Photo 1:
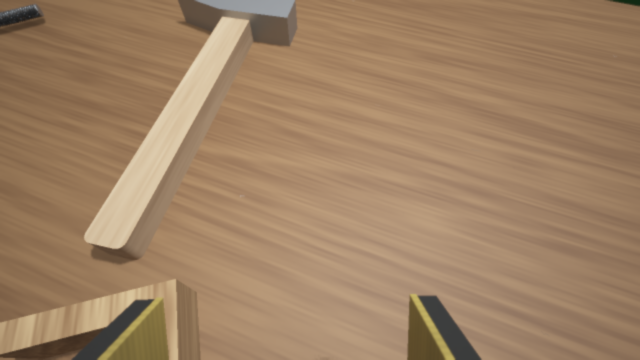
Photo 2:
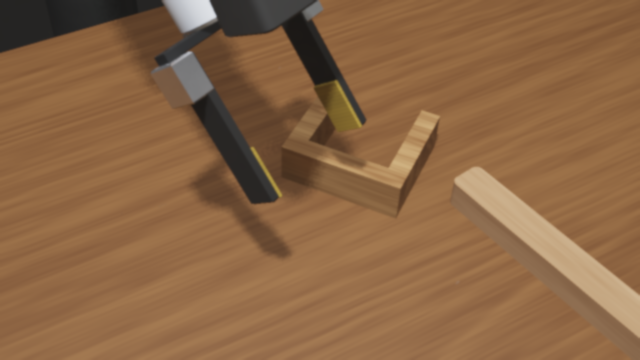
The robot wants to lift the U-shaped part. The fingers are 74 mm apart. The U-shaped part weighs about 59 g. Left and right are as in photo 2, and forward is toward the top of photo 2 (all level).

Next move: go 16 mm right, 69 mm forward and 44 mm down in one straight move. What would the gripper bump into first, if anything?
Nothing
